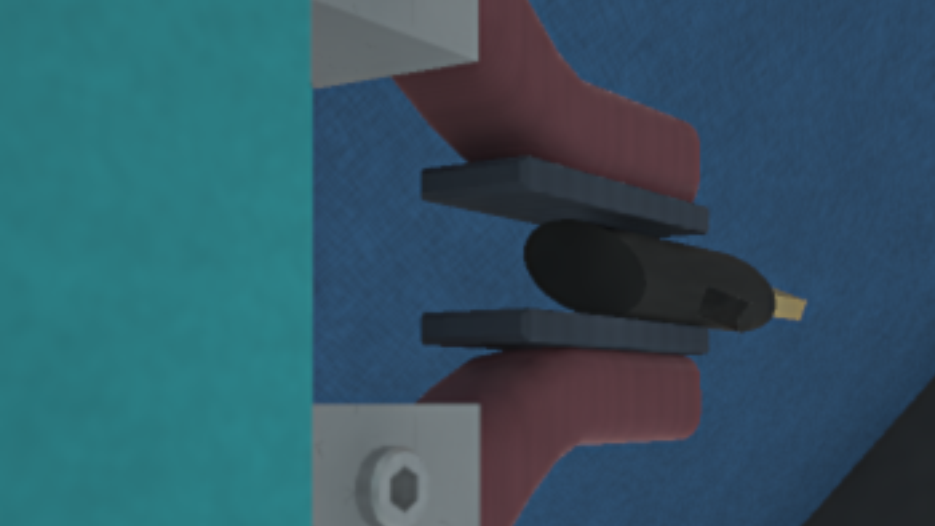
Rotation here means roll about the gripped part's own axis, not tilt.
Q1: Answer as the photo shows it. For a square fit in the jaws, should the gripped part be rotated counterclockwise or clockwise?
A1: counterclockwise

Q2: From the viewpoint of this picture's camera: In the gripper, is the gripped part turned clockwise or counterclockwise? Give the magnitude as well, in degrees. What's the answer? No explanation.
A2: clockwise, 22°

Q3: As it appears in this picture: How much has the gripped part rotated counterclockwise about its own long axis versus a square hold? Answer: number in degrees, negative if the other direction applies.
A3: -22
